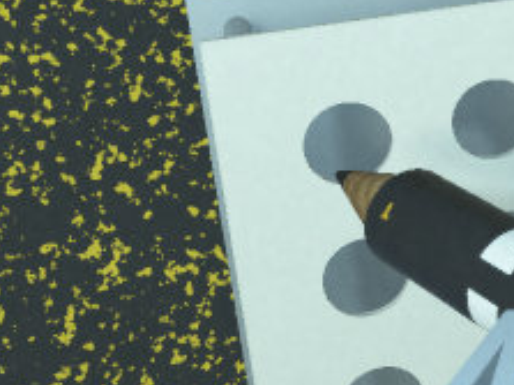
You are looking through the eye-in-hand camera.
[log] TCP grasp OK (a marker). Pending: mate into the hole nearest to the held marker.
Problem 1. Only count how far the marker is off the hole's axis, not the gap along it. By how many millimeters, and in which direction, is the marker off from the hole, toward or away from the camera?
4.6 mm toward the camera
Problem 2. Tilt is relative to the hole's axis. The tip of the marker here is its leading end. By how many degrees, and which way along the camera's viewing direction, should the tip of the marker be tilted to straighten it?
5.4° away from the camera
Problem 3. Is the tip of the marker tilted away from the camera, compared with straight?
No
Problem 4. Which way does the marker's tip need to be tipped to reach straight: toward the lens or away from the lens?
Away from the lens, by 5.4°.
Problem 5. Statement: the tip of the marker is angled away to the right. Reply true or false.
false
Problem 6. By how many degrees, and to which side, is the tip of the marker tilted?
23.3° to the left
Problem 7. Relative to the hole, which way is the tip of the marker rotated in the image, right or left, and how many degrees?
Left, 23.3 degrees
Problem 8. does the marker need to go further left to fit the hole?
no
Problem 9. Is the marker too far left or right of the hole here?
left
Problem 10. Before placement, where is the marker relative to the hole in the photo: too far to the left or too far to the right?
It's too far to the left.
